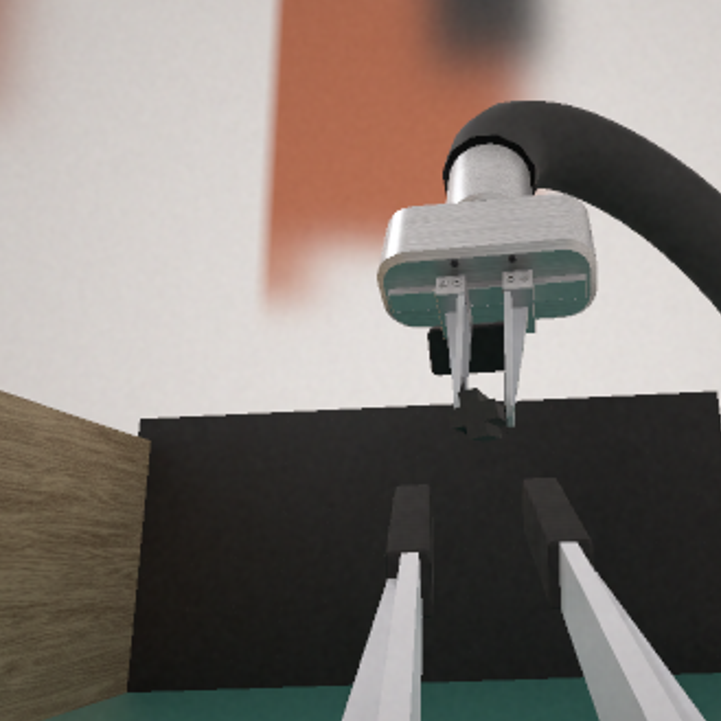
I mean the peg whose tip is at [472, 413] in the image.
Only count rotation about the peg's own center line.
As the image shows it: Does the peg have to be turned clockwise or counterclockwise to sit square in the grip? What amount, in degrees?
clockwise, 11°
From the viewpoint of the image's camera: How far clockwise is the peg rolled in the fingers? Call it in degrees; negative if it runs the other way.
-11
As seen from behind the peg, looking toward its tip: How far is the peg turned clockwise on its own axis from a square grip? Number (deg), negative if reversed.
11
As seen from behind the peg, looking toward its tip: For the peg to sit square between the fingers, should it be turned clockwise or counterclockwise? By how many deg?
counterclockwise, 11°
